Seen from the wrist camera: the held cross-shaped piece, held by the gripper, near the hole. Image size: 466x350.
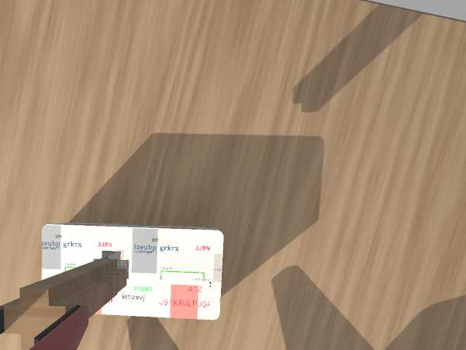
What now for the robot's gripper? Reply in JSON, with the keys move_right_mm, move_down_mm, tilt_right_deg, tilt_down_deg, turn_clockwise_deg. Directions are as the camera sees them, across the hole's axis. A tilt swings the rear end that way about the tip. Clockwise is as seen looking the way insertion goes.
{"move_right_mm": -6.0, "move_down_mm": 0.6, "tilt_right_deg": 1, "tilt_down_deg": 1, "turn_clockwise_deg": 1}
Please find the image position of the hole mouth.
[111, 268]
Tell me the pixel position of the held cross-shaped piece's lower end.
[108, 276]
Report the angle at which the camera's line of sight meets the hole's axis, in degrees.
14°
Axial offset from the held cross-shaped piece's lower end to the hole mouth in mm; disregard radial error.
Unclear from nearly end-on: about 15 to 42 mm. A look from the side would settle it.
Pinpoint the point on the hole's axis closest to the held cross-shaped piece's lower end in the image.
[97, 277]
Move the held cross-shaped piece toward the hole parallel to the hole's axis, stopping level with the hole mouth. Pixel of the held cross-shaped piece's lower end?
[121, 267]
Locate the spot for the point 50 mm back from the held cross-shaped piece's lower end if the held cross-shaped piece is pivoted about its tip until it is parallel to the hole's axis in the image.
[82, 295]
